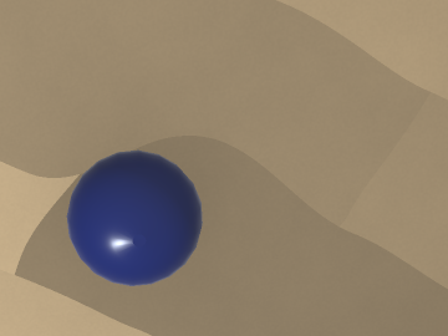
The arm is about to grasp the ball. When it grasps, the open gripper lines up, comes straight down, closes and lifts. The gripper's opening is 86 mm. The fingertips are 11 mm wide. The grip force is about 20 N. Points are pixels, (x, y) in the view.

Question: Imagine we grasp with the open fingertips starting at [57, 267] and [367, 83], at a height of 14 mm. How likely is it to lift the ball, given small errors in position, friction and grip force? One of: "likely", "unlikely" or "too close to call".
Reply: likely
